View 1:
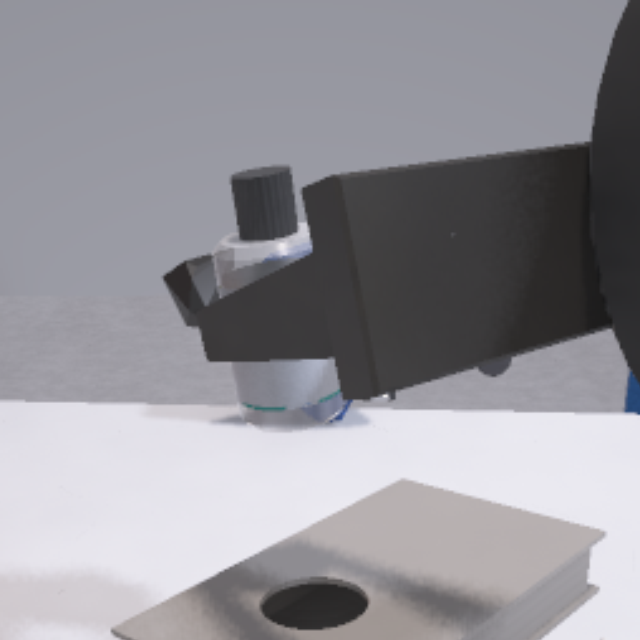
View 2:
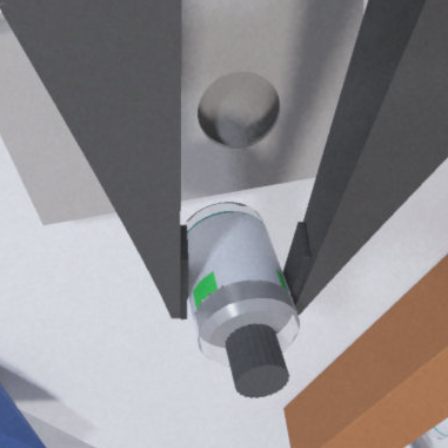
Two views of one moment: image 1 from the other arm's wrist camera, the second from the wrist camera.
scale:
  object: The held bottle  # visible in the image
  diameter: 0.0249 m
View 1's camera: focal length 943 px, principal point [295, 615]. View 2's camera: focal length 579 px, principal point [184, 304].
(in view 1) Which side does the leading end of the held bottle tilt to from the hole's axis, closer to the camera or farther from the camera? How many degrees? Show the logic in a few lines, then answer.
If it were straight, the held bottle would be seen about 72° from end-on
It's seen about 69° from end-on
Its tail end leans 72 - 69 = 3° closer to the camera, so its leading end points farther from the camera
Final answer: farther, 3°
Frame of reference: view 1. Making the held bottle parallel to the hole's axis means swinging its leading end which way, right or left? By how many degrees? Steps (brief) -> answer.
Leading end at [294, 414]
50 mm back along its center line: [261, 181]
If it were straight, that would be at [281, 177]
The difference has a component of 20.3 px left
At about 4.89 px/mm, that's 20.3 / 4.89 = 4.2 mm
Its tail end leans asin(4.2 / 50) = 5° that way, so its leading end points right
Final answer: left, 5°
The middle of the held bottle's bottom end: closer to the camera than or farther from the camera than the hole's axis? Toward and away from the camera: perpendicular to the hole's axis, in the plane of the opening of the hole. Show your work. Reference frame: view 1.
View 1: leading end at [294, 414], hole at [314, 602]
View 2: leading end at [220, 233], hole at [238, 112]
Let g be the gap along the axis, d the offset away from view 1's camera, and s the offset to the right in view 1
s ≈ -2.4 mm
In view 1 it looks 43.6 mm out along the axis: 0.88 g + 0.48 d = 43.6
In view 2 it looks -11.5 mm across the axis (right is positive): -0.77 d - 0.63 s = -11.5
Solving: g = 40.3 mm, d = 16.9 mm
Final answer: farther
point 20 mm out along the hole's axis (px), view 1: [310, 524]
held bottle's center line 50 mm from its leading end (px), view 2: [260, 376]
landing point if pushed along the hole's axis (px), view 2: [211, 154]
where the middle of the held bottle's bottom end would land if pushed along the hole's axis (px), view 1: [303, 570]
